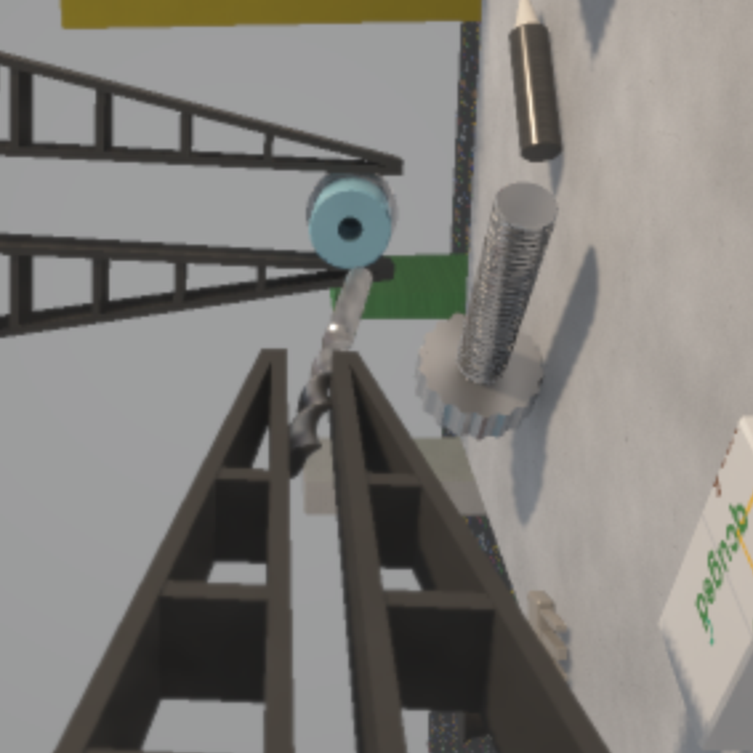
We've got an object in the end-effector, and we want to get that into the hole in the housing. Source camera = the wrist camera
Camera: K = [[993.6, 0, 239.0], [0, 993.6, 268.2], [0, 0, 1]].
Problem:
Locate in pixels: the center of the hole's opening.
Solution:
(350, 229)
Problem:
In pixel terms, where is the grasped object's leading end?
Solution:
(359, 278)
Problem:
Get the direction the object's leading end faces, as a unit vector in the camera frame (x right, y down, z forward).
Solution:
[0.21, -0.27, 0.94]
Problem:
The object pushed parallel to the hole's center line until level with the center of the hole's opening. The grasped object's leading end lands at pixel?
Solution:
(360, 249)
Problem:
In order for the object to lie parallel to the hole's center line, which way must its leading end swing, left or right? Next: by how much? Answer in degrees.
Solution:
left, 5°
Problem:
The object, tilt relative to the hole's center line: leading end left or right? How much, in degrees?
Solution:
right, 5°
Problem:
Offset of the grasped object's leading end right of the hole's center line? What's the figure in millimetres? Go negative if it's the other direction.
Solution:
1.9
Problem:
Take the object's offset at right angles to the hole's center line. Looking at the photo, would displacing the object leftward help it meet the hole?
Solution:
Yes
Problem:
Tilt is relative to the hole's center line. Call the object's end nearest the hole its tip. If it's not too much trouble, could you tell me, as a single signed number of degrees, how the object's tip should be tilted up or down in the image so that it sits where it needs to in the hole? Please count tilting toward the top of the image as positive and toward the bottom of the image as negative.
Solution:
-4°
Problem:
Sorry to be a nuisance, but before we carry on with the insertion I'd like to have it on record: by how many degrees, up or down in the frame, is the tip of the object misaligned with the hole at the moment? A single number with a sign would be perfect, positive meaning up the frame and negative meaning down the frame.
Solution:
+4°
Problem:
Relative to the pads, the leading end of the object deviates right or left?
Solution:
right
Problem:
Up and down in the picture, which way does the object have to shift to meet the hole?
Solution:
Up
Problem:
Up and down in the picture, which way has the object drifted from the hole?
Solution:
Down
